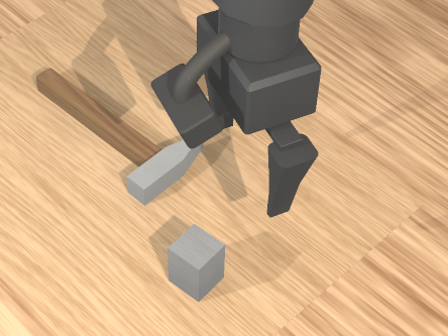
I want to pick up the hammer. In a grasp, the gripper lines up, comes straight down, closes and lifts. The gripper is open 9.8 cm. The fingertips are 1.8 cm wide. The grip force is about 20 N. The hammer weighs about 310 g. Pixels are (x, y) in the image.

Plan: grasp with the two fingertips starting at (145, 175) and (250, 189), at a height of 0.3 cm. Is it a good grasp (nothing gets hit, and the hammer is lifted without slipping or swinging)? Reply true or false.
false
